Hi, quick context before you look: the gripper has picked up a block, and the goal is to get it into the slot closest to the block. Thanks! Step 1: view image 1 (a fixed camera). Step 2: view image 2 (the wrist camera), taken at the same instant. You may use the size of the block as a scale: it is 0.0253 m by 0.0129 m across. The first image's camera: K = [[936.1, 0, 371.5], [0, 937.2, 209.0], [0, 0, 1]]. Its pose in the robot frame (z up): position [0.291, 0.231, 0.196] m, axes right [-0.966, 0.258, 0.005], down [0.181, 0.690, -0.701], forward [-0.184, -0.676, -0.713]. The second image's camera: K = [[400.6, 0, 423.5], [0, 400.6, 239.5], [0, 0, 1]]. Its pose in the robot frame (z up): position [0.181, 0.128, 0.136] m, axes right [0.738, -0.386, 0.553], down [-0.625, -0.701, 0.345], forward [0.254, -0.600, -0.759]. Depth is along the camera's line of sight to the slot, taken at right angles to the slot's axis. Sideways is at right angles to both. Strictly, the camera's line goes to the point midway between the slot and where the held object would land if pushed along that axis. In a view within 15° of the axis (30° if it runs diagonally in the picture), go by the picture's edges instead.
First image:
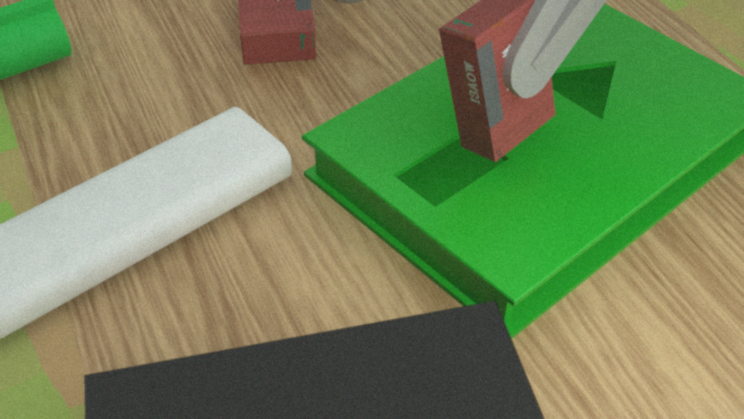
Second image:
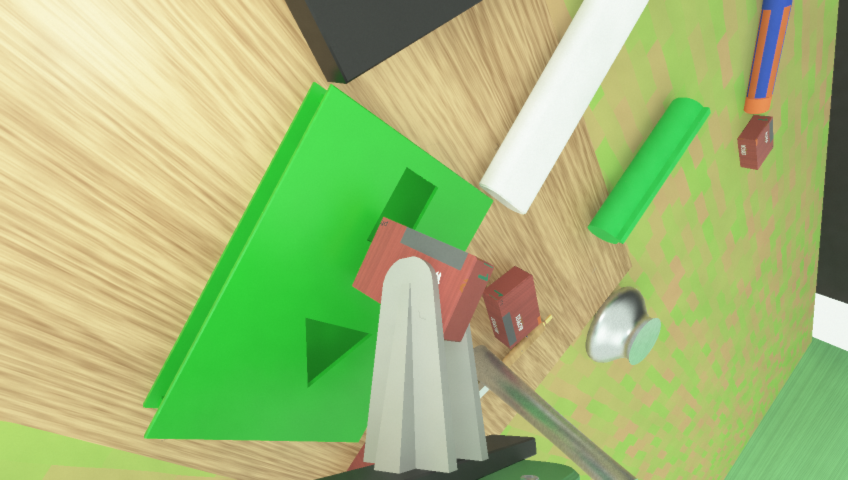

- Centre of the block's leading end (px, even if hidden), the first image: [508, 132]
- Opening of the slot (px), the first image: [451, 166]
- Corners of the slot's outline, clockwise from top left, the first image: [392, 174], [466, 129], [509, 158], [435, 207]
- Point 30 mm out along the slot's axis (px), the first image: [459, 81]
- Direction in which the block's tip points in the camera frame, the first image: [0.21, 0.75, 0.63]
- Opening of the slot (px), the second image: [403, 213]
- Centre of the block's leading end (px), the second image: [378, 255]
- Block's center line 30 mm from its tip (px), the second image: [444, 289]
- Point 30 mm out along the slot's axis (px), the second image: [453, 241]
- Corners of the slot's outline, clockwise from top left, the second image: [406, 167], [438, 187], [401, 255], [366, 240]
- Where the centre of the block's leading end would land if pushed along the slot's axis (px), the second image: [370, 248]
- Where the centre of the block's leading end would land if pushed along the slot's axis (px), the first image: [506, 149]
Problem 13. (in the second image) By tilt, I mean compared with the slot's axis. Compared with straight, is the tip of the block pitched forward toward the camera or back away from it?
The tip is pitched forward toward the camera.
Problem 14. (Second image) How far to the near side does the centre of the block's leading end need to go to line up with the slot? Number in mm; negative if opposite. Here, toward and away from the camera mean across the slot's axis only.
-3
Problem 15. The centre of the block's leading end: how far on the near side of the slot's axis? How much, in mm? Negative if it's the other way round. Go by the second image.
3
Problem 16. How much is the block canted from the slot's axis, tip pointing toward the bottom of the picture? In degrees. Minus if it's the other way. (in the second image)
7
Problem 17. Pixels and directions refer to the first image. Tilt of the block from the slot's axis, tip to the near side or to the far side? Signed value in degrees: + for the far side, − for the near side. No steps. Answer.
-3
